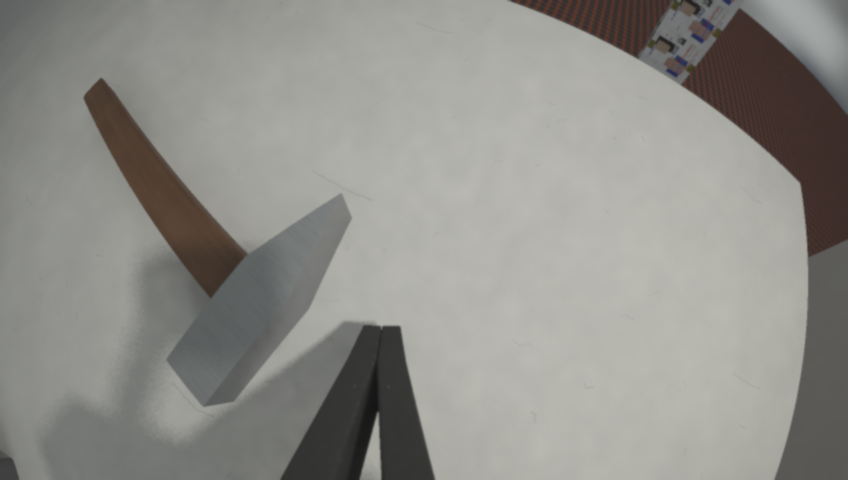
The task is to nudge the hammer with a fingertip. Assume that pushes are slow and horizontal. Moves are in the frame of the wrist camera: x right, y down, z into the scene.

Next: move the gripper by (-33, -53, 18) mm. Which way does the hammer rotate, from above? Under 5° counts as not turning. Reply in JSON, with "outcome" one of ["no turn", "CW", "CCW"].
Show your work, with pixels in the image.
The push goes from (382, 349) to (301, 189).
In the image, it goes mostly up.
The center of mass is at (228, 284). Projected to the push's height, it's at (222, 282).
The push's line passes right of the center of mass.
Pushing up, right of the center of mass, turns it counterclockwise.
Answer: {"outcome": "CCW"}

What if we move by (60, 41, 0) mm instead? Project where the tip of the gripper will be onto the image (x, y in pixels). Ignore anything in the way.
(552, 448)

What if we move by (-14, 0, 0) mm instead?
(339, 348)
